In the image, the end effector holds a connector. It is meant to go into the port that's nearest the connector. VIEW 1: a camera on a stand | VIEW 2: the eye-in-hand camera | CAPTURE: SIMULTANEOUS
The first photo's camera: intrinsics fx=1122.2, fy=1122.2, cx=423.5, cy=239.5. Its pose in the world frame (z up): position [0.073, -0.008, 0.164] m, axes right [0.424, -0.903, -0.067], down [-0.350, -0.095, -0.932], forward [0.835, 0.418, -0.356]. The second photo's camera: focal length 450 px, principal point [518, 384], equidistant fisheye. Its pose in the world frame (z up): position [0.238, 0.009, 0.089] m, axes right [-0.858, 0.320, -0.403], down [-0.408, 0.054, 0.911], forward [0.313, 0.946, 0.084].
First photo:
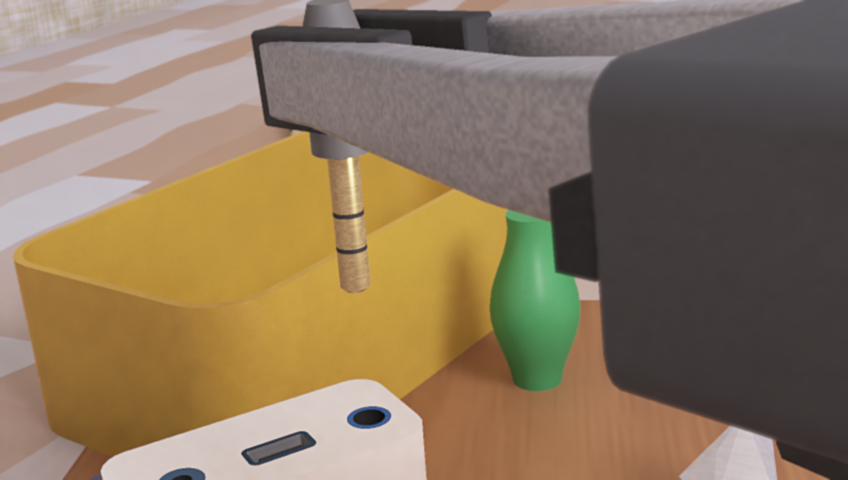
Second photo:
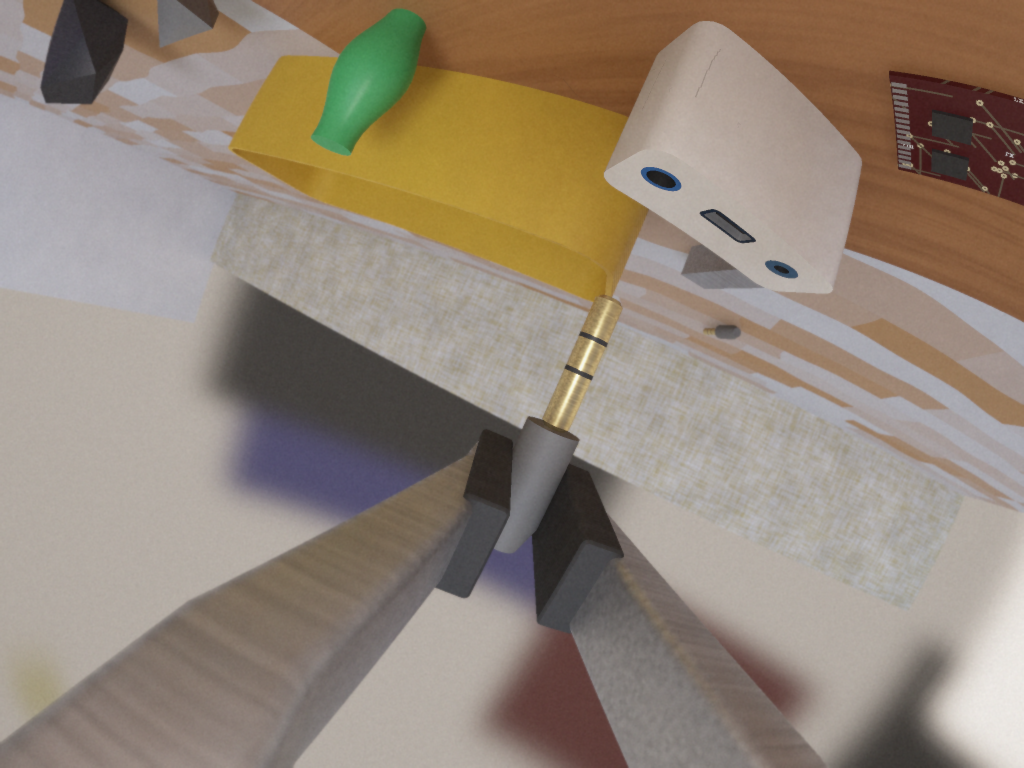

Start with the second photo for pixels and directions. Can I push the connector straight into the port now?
Yes. It's lined up and straight, so slide it straight in.
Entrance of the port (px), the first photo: [369, 417]
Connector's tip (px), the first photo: [355, 289]
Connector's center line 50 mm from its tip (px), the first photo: [332, 49]
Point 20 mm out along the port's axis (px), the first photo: [361, 334]
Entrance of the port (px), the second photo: [661, 179]
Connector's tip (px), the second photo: [610, 298]
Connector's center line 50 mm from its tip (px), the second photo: [516, 509]
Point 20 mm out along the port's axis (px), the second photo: [629, 255]
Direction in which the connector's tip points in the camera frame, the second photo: [0.40, -0.91, -0.08]
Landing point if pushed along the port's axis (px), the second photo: [660, 179]
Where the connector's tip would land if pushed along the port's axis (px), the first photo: [368, 417]
